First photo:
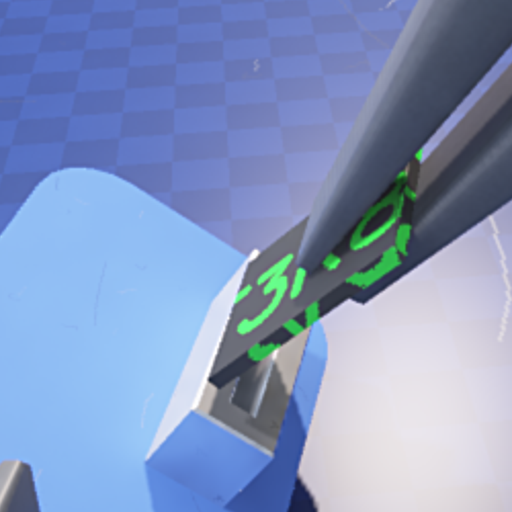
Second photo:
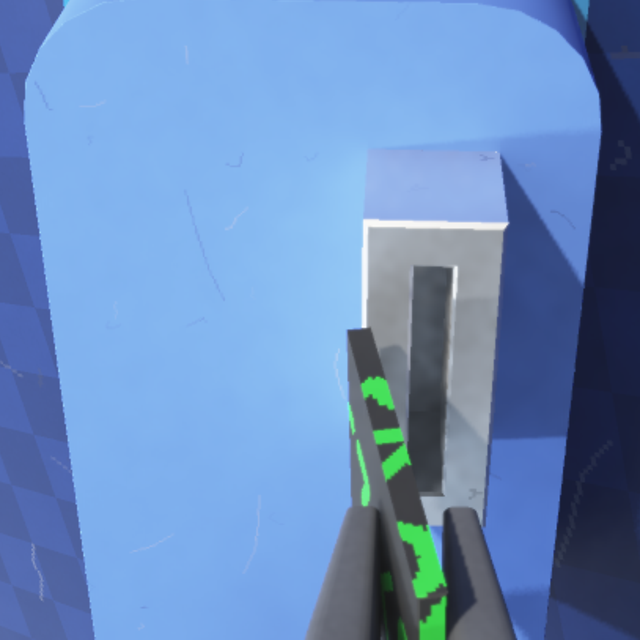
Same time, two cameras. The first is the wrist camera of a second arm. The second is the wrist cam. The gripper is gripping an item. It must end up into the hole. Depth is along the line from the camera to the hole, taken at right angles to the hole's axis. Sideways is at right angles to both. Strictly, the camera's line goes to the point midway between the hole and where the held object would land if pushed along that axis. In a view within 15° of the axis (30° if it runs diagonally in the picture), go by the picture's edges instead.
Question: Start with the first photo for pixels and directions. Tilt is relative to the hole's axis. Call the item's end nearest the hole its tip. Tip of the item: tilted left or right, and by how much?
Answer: Left by 10°
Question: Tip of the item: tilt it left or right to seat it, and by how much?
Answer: Right by 10°
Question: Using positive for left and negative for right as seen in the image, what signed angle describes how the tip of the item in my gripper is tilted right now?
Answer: 10°
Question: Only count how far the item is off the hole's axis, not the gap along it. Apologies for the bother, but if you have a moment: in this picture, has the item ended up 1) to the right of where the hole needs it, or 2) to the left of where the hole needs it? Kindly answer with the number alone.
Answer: 2
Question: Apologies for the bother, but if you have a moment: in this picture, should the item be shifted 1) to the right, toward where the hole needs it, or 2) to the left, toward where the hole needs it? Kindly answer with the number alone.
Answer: 1
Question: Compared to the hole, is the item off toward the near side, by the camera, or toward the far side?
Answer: Toward the near side, 5 mm.
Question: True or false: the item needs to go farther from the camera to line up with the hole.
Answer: True
